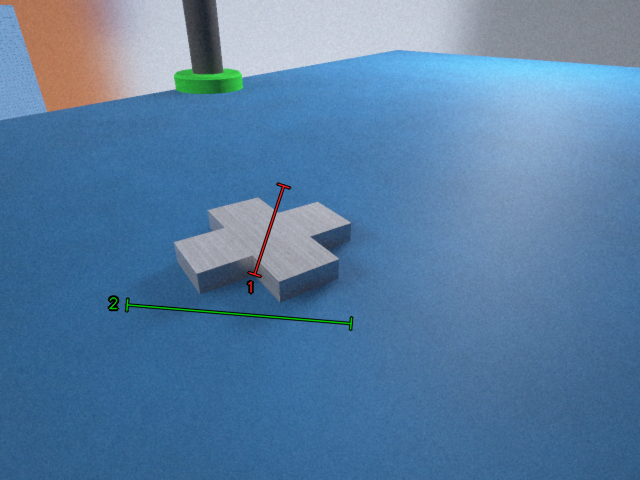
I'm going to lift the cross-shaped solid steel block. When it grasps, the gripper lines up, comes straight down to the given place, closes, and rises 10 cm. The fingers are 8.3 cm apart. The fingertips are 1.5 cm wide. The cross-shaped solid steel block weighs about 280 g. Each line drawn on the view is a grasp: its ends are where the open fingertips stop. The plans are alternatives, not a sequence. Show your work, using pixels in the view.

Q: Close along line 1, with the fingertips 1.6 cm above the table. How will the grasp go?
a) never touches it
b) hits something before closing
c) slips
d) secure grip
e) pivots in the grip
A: Open fingertips: (254, 274) and (283, 185)
Way in: clear.
Between the pads: nothing. They close 0.6 cm short of it.
Answer: a

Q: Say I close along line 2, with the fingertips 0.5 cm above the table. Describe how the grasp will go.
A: Open fingertips: (127, 304) and (351, 323)
Way in: clear.
Between the pads: nothing. They close 0.7 cm to the side of it.
Answer: The fingers miss it, and close on air.
